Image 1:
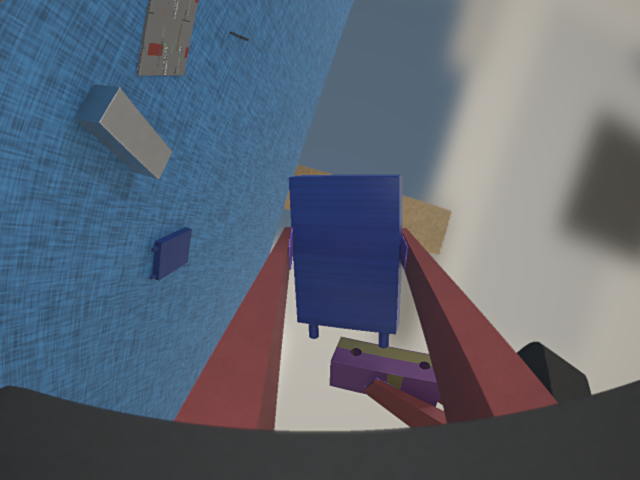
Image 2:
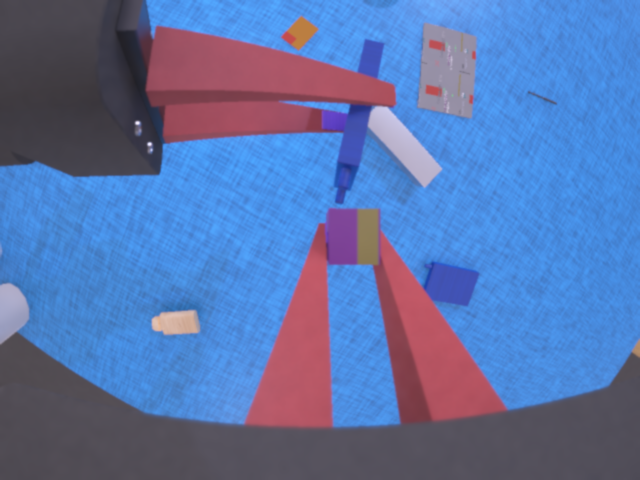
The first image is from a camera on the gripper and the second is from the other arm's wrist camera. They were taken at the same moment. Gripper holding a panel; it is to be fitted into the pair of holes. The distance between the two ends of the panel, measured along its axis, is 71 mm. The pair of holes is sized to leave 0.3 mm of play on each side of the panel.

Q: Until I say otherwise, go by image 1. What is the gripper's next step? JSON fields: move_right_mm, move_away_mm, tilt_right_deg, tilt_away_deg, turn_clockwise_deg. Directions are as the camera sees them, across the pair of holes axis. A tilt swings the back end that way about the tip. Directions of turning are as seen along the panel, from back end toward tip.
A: {"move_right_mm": 19.7, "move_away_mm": -0.1, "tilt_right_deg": 5, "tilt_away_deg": -14, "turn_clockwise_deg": -1}
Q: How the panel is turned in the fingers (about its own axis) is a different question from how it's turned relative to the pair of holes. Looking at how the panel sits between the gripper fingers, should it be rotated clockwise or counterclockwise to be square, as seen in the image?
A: Counterclockwise
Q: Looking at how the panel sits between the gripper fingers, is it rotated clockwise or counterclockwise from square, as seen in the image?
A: Clockwise
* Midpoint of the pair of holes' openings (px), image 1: (390,359)
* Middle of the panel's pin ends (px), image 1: (347,342)
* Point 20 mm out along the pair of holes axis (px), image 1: (396,326)
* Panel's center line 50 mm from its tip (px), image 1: (346,230)
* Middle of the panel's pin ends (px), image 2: (340,197)
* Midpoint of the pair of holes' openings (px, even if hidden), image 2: (349,211)
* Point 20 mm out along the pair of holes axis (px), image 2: (348,161)
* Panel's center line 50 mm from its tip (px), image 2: (361,99)
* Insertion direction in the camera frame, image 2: [0.00, 1.00, 0.03]
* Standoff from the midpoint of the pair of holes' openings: 7.4 mm
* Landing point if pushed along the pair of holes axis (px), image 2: (340,213)
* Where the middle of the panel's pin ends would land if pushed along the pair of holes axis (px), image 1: (347,353)
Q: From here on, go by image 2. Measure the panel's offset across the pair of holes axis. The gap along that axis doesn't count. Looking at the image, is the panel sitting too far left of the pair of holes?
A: Yes
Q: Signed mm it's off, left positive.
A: 3.6 mm
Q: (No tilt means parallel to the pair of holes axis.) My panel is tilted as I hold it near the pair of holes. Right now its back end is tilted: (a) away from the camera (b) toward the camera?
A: a
